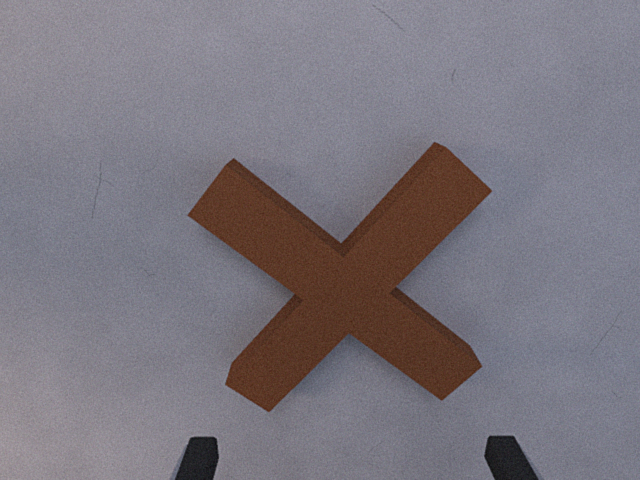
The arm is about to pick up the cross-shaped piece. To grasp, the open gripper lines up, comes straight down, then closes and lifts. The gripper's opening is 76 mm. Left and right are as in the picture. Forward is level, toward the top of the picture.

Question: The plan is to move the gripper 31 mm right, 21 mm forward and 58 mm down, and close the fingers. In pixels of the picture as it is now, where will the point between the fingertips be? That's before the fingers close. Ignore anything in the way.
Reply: (419, 288)

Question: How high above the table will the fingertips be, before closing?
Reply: 7 mm

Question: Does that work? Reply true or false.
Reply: false

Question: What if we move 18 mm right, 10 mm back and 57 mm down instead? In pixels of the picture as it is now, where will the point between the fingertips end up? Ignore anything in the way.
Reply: (383, 353)

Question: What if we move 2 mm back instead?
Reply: (351, 452)

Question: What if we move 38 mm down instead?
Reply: (343, 361)

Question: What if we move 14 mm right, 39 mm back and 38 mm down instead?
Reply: (376, 440)
